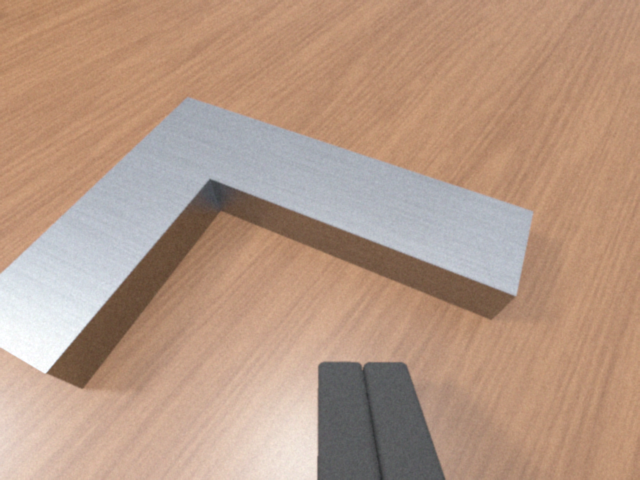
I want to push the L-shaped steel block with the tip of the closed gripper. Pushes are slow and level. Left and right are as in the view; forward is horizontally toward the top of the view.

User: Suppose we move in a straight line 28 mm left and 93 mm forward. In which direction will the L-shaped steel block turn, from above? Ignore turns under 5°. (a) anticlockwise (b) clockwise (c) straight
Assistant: a

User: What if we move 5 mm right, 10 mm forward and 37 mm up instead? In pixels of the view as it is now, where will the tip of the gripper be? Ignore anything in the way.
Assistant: (407, 266)

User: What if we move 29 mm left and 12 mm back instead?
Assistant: (224, 446)
